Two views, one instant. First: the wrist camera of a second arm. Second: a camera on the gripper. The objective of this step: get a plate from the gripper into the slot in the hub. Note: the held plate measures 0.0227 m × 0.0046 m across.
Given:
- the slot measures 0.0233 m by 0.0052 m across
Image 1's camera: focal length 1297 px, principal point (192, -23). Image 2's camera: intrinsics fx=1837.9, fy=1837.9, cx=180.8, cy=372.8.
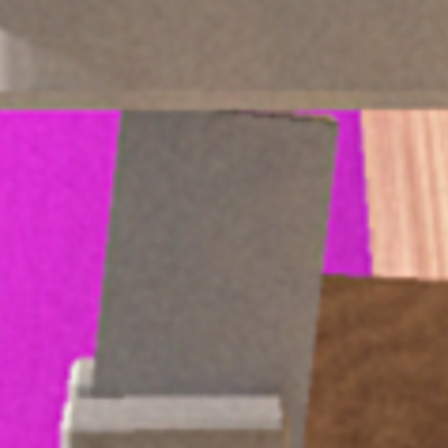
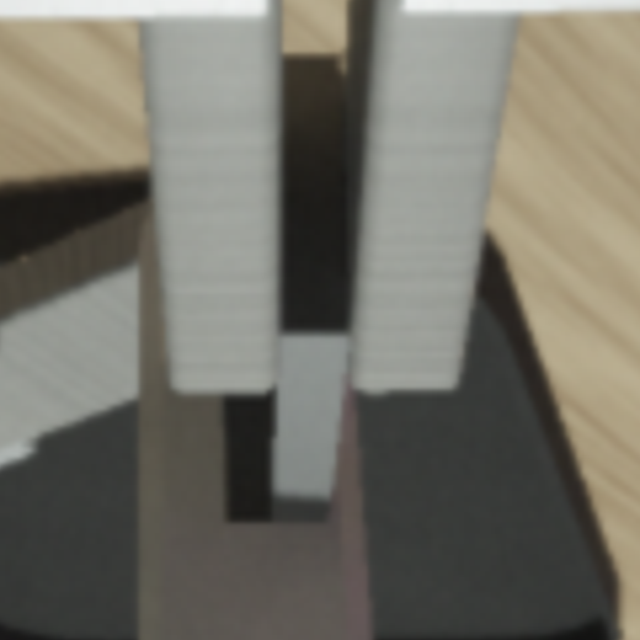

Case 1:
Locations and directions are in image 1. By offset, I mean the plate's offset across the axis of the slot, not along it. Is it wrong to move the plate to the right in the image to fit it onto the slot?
No
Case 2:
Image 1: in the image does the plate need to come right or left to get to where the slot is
right
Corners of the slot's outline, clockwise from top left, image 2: (221, 293), (278, 291), (289, 519), (227, 521)
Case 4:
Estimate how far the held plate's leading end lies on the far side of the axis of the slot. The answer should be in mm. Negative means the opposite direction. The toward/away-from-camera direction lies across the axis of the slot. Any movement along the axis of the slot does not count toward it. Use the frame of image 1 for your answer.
3.8
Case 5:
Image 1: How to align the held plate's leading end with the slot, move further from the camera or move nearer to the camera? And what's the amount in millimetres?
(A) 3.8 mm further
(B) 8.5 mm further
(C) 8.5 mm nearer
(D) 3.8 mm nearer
D
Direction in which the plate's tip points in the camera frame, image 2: [0.03, 0.43, 0.90]
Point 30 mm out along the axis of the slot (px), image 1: (239, 391)
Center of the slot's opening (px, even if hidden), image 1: (239, 99)
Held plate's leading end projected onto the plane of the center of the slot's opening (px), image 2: (298, 409)
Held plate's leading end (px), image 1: (229, 107)
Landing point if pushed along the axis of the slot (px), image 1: (229, 94)
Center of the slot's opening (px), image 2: (254, 402)
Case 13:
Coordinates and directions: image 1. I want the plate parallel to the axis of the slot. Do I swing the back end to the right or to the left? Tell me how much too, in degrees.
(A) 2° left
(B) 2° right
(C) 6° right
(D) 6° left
C
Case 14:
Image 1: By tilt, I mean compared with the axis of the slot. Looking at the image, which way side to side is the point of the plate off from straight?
Right
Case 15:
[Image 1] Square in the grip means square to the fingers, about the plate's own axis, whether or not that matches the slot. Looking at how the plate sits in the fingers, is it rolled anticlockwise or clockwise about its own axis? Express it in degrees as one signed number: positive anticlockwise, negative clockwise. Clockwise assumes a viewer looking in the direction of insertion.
0
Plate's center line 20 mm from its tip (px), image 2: (305, 294)
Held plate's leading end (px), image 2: (298, 402)
